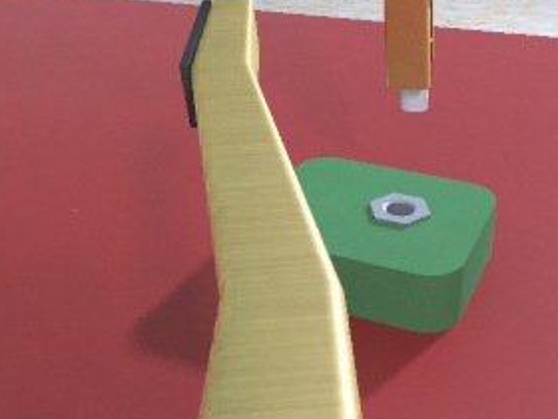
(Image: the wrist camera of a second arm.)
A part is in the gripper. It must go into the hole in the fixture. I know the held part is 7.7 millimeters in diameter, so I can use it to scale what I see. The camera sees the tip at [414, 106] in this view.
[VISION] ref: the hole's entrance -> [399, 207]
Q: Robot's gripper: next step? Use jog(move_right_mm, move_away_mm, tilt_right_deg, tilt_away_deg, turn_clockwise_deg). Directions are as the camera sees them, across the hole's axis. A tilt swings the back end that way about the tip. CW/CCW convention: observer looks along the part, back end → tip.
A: jog(-2.7, -3.7, 0, 0, 0)
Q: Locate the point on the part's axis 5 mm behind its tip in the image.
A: [414, 90]
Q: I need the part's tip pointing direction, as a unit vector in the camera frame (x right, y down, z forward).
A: [-0.04, 0.94, 0.33]
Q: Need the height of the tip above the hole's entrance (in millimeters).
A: 30
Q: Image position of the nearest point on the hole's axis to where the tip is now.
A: [404, 111]
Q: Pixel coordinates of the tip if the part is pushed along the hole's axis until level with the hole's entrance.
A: [409, 202]
